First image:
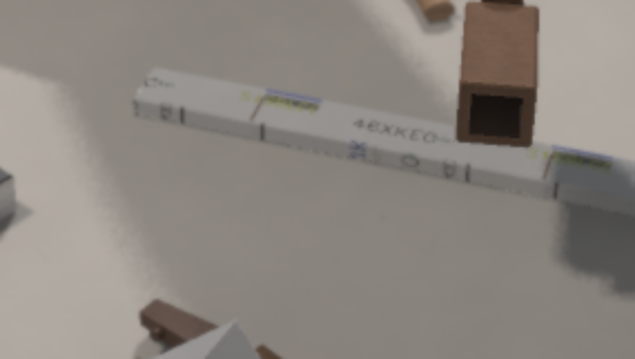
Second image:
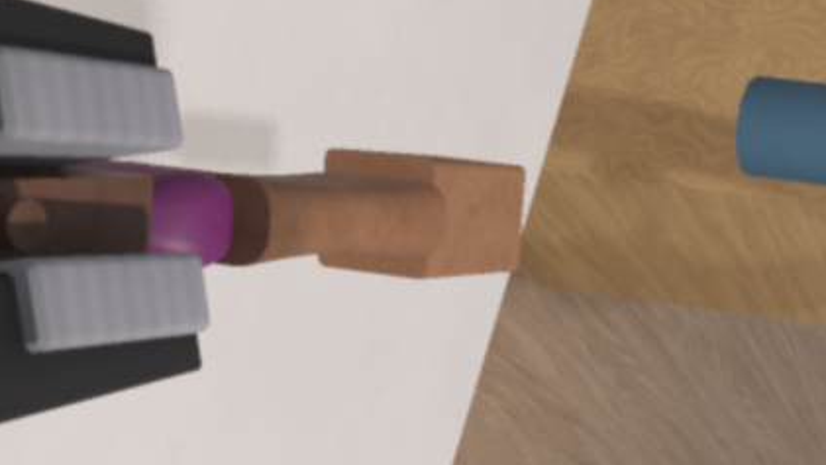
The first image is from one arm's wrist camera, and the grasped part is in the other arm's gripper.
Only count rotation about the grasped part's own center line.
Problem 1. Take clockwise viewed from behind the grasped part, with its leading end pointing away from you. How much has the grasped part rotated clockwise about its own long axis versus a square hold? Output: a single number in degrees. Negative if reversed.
13.1

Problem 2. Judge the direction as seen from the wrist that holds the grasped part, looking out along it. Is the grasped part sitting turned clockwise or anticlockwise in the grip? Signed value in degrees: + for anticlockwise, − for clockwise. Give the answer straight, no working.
-13.1

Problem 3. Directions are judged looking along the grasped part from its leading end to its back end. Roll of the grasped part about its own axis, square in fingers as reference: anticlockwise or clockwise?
anticlockwise

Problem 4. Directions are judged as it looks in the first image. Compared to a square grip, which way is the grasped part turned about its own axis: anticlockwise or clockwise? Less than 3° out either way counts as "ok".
anticlockwise
